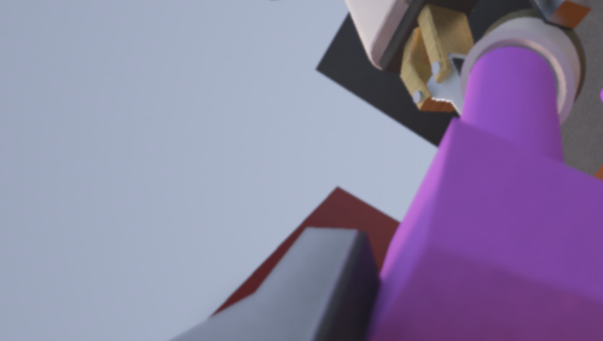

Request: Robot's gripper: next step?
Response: Tilt the held rod's back end 11° to the left and 11° toward the top of the picture, pivoting on its leading end. Shift the held rod 2.6 mm toward the bottom of the picture. Then guide it straight in.

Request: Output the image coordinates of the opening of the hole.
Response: (515, 89)

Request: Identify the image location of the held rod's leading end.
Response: (511, 88)

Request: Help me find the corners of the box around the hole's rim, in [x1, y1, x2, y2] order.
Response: [475, 46, 557, 128]

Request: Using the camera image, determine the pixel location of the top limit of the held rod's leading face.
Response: (511, 46)

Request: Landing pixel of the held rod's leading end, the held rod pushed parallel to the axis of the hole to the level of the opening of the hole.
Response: (517, 79)
